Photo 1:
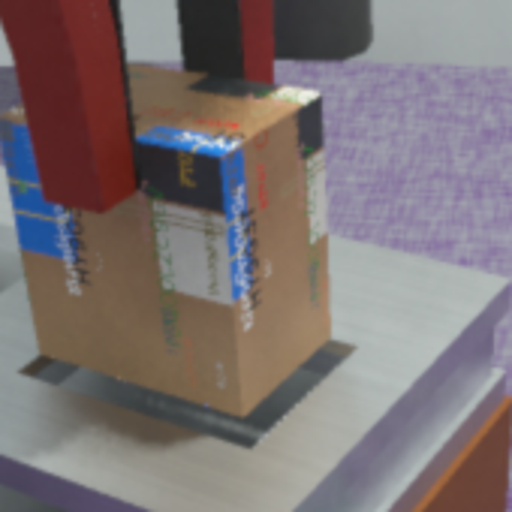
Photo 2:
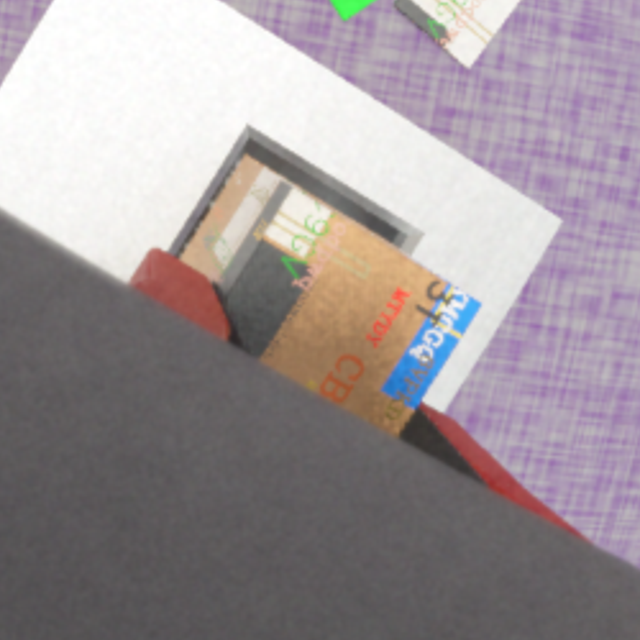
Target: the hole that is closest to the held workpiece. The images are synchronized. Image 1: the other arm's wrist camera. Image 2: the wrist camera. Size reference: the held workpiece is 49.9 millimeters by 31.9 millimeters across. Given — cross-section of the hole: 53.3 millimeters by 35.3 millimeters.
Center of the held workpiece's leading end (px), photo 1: (183, 346)
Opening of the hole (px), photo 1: (185, 358)
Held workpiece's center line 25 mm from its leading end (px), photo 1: (171, 235)
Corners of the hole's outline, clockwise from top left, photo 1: (29, 370), (134, 291), (345, 348), (248, 441)
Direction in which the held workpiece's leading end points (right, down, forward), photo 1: [0.05, 0.75, 0.66]
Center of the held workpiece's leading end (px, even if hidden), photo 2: (246, 317)
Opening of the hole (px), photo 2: (254, 312)
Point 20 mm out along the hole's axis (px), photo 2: (269, 339)
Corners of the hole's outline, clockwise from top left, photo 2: (250, 137), (411, 237), (256, 476), (94, 385)
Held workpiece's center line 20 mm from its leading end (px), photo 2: (261, 344)
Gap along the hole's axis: 2 mm
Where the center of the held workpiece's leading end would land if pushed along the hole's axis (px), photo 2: (244, 314)
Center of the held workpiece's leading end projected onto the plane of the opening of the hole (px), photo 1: (184, 354)
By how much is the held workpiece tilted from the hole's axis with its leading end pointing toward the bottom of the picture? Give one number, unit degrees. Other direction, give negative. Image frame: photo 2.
0
